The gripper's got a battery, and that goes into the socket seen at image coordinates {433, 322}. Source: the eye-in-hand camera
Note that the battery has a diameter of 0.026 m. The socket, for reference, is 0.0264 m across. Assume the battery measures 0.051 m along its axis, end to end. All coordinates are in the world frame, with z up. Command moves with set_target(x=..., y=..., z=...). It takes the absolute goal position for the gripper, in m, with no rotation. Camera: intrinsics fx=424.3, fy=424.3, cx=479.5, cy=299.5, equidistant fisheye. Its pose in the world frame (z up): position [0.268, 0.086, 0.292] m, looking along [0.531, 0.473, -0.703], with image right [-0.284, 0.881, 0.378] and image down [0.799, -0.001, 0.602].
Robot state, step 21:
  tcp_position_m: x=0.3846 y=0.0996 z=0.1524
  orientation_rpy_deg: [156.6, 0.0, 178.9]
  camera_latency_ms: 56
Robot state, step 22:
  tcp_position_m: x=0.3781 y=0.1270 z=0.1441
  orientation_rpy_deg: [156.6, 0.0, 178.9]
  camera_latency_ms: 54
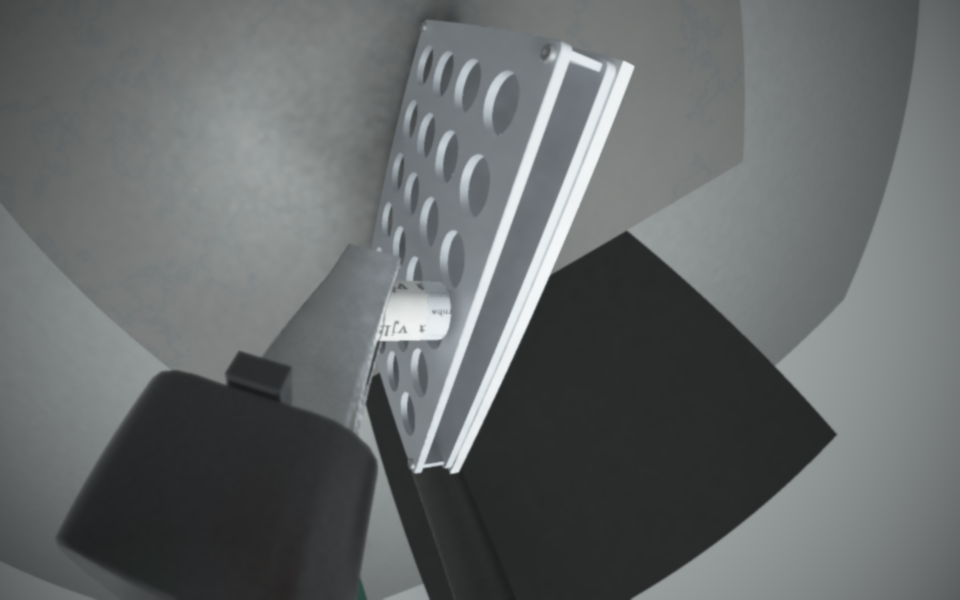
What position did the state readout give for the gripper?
x=0.3781 y=0.1270 z=0.1441
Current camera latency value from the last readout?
54 ms
